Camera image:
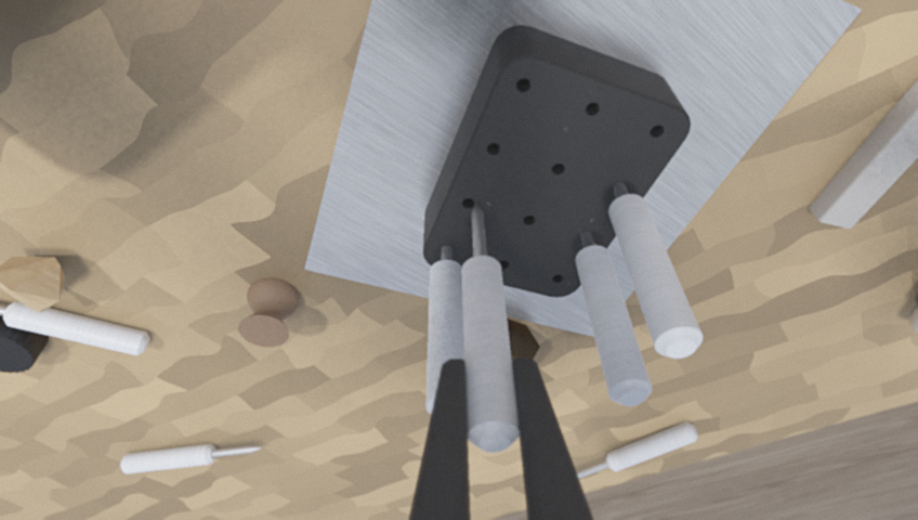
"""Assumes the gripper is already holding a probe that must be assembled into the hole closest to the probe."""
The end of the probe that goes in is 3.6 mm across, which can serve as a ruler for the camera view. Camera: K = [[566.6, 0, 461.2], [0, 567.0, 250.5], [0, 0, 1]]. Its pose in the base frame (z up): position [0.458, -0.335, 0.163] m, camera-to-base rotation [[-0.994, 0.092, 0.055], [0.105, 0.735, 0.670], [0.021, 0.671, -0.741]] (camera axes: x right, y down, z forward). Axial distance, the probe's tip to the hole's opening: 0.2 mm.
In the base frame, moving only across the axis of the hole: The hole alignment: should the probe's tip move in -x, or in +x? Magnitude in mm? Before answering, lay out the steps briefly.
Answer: Move right ≈ -2.5 mm, along [-1.00, 0.05, 0.00]
Move away from the camera ≈ 0.0 mm, along [0.05, 1.00, 0.00]
x: -2.5 × -1.0 + 0.0 × 0.05 = 2.5 mm
Answer: 2.5 mm +x
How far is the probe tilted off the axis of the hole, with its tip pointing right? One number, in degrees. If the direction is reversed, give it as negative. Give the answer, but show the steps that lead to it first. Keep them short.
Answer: Tip at [476, 203]
50 mm back along its center line: [485, 329]
If it were straight, that would be at [485, 329]
The difference has a component of 0.8 px right
At about 4.16 px/mm, that's 0.8 / 4.16 = 0.2 mm
Its back end leans asin(0.2 / 50) = 0° that way
Answer: 0
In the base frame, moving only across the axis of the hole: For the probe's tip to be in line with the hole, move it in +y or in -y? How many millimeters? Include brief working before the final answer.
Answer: Move right ≈ -2.5 mm, along [-1.00, 0.05, 0.00]
Move away from the camera ≈ 0.0 mm, along [0.05, 1.00, 0.00]
y: -2.5 × 0.05 + 0.0 × 1.0 = -0.1 mm
Answer: 0.1 mm -y
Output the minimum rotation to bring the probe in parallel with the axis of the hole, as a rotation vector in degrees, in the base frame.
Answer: [0, 0, 0]
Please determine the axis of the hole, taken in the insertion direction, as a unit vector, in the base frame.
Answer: [0.00, 0.00, -1.00]
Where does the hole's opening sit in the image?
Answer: [468, 203]
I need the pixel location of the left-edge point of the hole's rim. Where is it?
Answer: [461, 203]
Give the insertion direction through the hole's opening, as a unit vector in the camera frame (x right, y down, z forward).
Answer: [-0.02, -0.67, 0.74]
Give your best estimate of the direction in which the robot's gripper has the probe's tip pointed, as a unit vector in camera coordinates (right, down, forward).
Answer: [-0.03, -0.67, 0.74]
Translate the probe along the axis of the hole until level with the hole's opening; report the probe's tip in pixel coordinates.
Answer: [476, 203]
